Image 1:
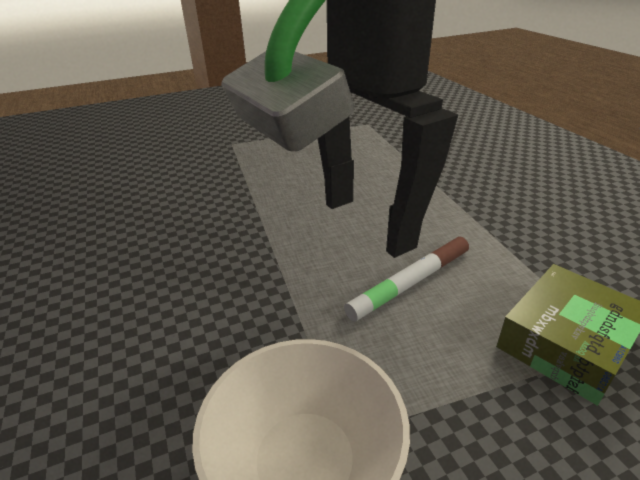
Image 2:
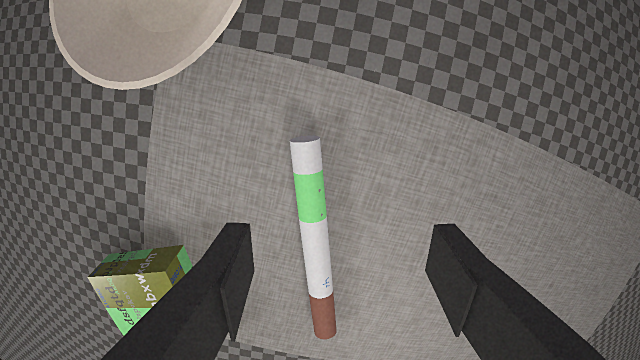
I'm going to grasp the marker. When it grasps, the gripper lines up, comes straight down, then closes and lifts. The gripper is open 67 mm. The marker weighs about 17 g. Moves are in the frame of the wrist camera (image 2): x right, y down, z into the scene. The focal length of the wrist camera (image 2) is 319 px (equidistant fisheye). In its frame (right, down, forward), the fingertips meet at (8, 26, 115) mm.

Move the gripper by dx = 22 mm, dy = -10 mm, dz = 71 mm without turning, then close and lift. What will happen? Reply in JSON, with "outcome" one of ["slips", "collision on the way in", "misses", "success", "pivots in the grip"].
{"outcome": "collision on the way in"}
